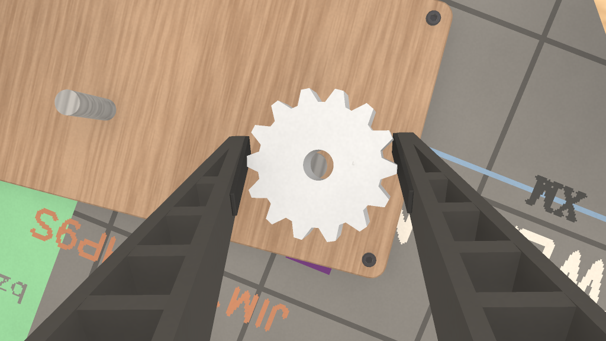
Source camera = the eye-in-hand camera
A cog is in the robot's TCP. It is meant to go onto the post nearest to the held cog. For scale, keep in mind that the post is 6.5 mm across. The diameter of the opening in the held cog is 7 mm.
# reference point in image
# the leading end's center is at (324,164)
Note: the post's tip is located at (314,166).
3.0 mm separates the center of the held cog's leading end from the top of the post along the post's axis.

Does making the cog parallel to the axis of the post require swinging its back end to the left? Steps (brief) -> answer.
Leading end at (324,164)
10 mm back along its center line: (317,165)
If it were straight, that would be at (324,165)
The difference has a component of 7.4 px to the left
At about 4.5 px/mm, that's 7.4 / 4.5 = 1.6 mm
Its back end leans asin(1.6 / 10) = 9° that way, so its leading end points to the right
So: no

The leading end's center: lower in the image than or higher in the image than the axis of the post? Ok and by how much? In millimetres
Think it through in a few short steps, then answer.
Leading end at (324,164), post at (314,166)
Gap along the axis ≈ 3.0 mm
Pushed straight on, it lands at (324,164)
Its miss has a component of 2.1 px toward the top of the picture
Scale that way ≈ 4.03 px/mm
Offset = 2.1 / 4.03 = 0.5 mm
So: 0.5 mm higher

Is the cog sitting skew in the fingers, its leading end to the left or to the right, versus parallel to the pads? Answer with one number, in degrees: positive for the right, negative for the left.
10
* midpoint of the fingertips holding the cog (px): (320,144)
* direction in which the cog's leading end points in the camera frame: [0.21, -0.03, 0.98]
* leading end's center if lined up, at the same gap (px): (313,166)
